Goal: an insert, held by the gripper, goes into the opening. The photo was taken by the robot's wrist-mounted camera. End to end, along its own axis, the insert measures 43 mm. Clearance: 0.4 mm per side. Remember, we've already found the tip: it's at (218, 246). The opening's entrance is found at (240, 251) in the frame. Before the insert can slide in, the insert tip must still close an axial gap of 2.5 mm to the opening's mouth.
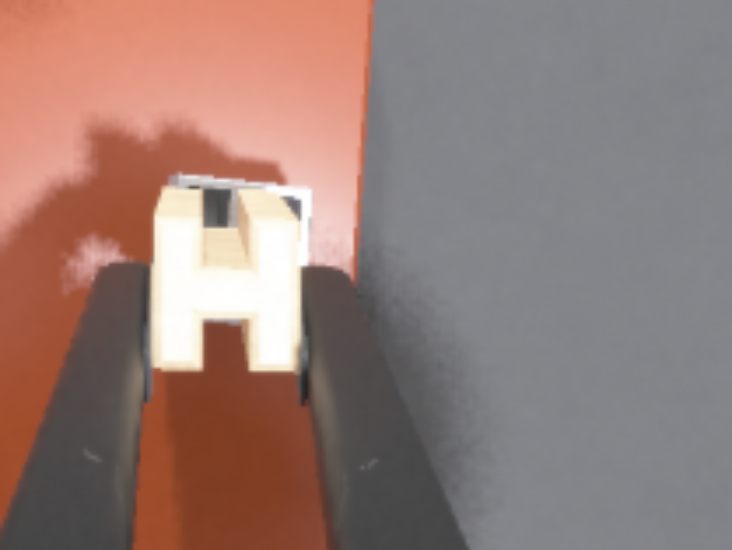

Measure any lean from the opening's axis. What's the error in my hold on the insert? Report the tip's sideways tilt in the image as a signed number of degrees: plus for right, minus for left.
4°
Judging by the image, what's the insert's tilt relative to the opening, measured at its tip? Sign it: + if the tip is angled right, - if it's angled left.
4°
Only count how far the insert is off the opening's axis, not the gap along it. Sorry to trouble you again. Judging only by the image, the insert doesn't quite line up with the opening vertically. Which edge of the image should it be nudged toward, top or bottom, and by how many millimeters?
Bottom, 1 mm
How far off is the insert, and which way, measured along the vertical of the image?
1 mm toward the top
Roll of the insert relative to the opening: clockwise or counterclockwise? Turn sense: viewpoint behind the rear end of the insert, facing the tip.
Counterclockwise
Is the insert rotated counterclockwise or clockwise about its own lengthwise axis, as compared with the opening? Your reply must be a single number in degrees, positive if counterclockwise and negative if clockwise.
5
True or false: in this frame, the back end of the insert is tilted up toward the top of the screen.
False
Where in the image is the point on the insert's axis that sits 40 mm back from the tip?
(225, 290)
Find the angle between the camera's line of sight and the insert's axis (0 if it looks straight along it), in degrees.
6°
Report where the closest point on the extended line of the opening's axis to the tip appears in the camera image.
(242, 252)
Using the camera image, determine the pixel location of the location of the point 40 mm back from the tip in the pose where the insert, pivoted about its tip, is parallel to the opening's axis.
(255, 262)
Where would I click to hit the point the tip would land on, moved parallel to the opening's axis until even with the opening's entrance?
(216, 245)
